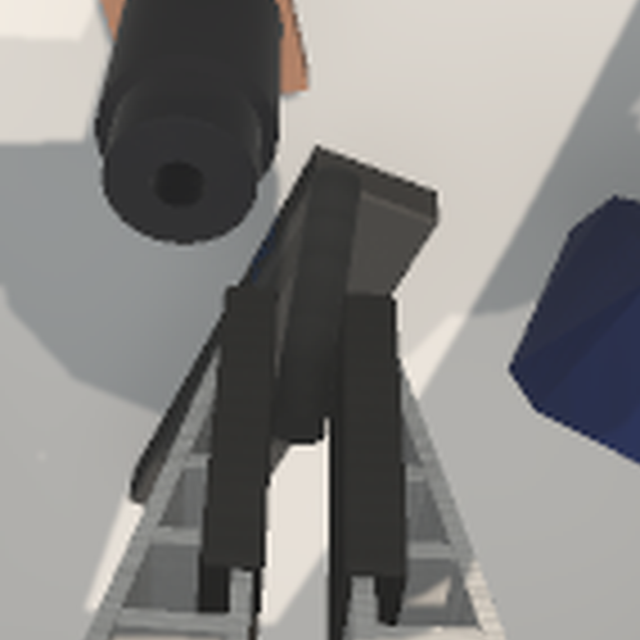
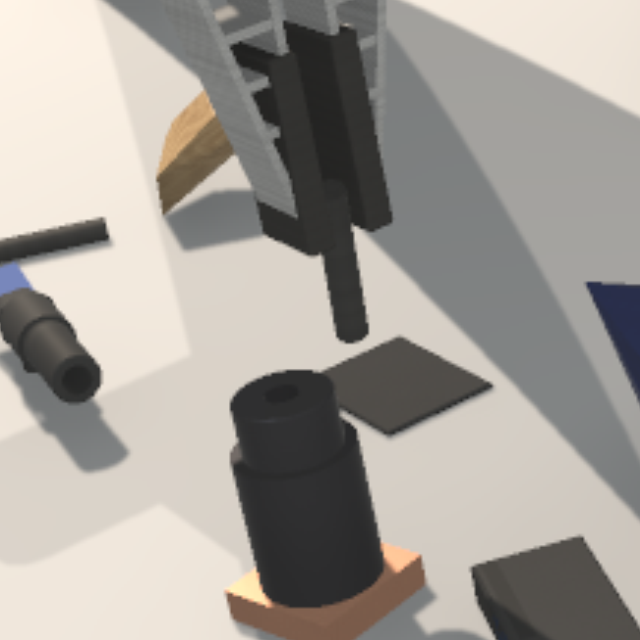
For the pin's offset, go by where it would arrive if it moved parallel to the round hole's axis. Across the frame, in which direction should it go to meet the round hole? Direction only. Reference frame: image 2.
left
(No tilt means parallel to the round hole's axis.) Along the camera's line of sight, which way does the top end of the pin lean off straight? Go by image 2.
Toward the camera
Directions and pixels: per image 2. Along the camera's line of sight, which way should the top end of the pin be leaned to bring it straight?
Away from the camera
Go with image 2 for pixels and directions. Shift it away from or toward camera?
Toward
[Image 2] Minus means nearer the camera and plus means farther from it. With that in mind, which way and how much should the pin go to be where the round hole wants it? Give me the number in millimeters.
-10.6 mm
